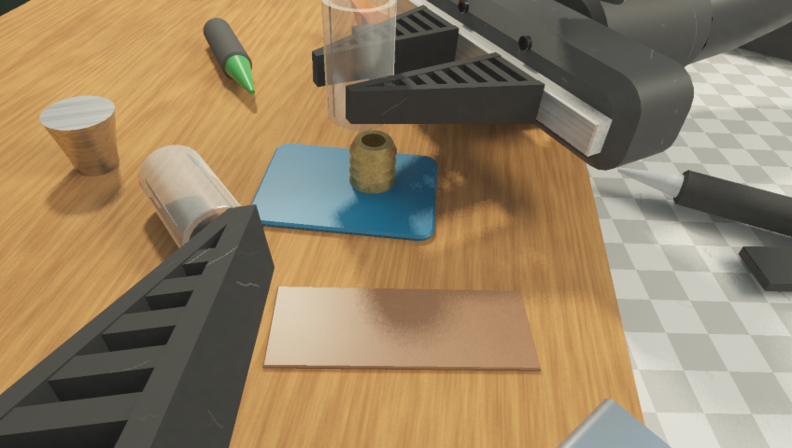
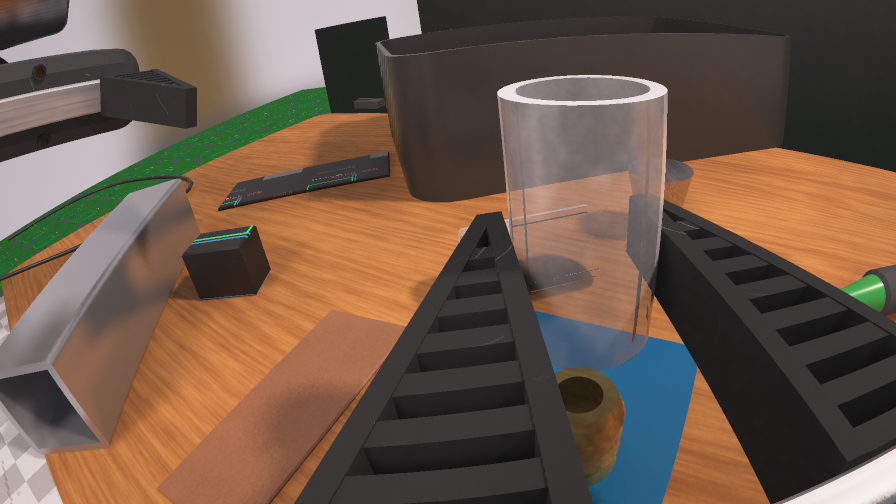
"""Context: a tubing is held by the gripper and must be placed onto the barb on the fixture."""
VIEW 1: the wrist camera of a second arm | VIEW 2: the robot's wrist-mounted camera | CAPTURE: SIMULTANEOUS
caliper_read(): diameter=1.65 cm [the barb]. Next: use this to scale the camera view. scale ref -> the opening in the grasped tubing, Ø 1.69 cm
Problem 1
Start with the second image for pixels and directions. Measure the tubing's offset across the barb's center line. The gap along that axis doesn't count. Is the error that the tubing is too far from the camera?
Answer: Yes
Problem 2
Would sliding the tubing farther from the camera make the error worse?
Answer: Yes
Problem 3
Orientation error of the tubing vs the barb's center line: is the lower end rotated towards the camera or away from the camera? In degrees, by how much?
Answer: 1° towards
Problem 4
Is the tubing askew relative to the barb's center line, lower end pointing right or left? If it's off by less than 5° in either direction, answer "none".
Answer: none
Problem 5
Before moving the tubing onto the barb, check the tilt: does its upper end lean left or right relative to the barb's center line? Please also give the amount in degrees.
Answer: 0°
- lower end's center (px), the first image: [359, 113]
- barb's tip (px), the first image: [373, 140]
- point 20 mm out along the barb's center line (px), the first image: [375, 85]
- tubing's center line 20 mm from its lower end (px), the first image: [359, 54]
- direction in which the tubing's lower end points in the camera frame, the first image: [-0.04, 0.74, 0.67]
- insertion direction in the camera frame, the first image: [-0.05, 0.75, 0.66]
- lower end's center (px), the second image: [582, 326]
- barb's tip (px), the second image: [578, 394]
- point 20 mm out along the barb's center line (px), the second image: [584, 295]
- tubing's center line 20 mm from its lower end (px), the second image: [585, 209]
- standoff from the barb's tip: 11 mm
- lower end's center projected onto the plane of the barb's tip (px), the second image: [579, 373]
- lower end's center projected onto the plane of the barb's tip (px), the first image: [359, 141]
